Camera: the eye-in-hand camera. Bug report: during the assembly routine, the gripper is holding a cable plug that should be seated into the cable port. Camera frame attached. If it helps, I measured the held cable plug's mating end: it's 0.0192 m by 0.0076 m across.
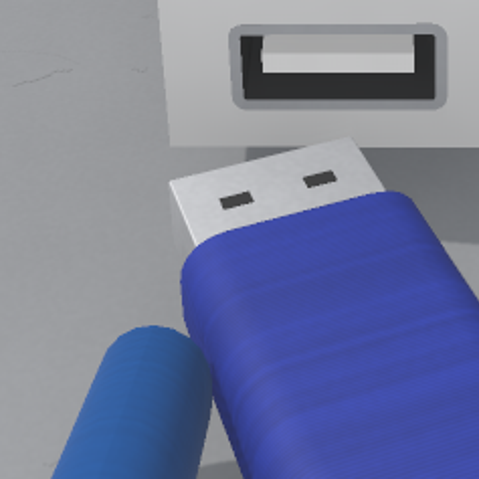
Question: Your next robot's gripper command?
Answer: Swing the cable plug's back end 21.7 degrees to the left and 2.1 degrees away from the viewer, pivoting on its tip. Shift the cable plug 7 mm to the right and 11 mm toward the viewer. Then push it straight in.
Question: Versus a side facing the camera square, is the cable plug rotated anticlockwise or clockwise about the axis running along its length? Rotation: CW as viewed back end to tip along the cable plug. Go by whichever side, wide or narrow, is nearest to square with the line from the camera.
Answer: clockwise
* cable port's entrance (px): [337, 67]
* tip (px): [262, 187]
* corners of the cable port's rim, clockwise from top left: [239, 34], [435, 33], [435, 100], [243, 100]
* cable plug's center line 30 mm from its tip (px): [380, 416]
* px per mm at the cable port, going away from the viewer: 8.4
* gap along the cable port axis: 5 mm
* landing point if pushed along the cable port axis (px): [266, 152]
